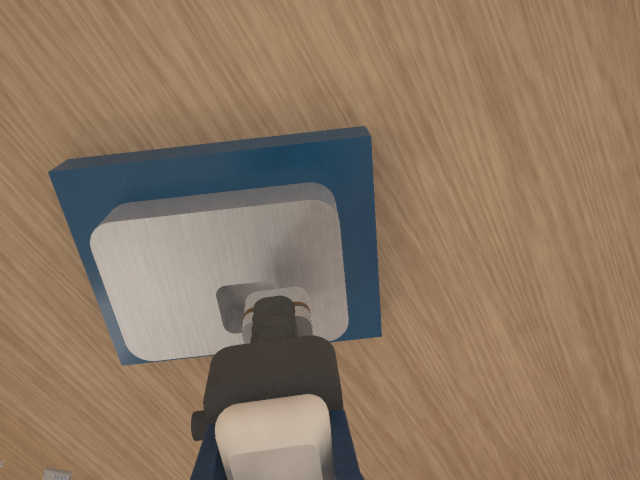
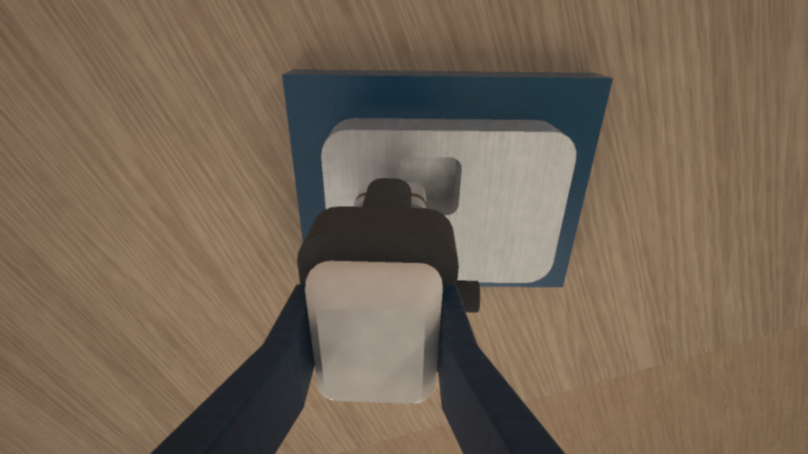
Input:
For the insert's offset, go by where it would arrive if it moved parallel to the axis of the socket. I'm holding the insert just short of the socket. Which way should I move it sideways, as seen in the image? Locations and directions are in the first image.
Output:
Left.
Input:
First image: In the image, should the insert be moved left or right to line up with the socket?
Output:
Left
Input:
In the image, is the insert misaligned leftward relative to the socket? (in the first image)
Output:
No
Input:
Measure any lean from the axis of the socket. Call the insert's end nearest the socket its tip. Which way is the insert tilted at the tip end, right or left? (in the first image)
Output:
Left
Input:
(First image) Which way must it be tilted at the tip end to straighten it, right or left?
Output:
right
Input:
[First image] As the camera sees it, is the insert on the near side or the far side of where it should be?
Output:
the near side
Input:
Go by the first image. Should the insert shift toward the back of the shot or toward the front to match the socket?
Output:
Toward the back
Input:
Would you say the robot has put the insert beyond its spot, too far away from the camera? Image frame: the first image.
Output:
No
